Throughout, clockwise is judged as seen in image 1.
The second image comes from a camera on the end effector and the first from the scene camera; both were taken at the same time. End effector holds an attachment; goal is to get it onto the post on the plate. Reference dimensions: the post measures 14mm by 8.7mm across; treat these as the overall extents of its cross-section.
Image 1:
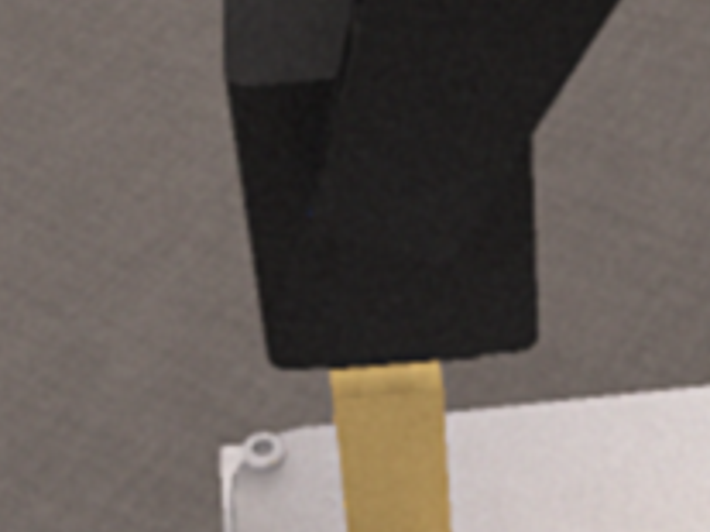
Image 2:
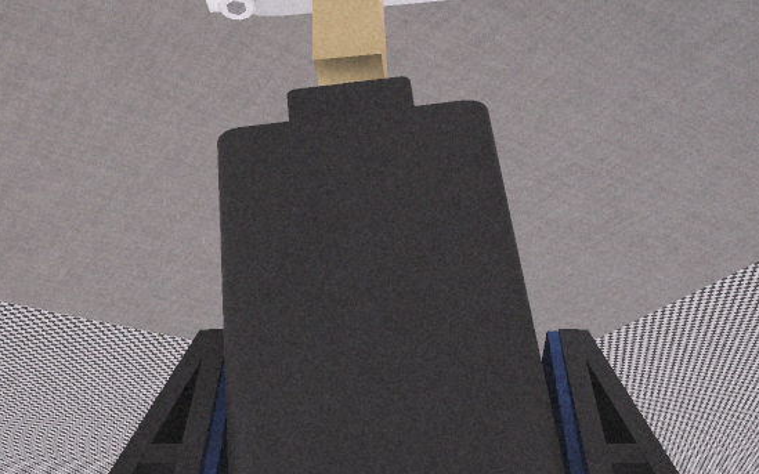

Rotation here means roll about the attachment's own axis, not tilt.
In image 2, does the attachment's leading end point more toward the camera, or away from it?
away
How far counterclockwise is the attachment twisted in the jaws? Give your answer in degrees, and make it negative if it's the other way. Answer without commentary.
2
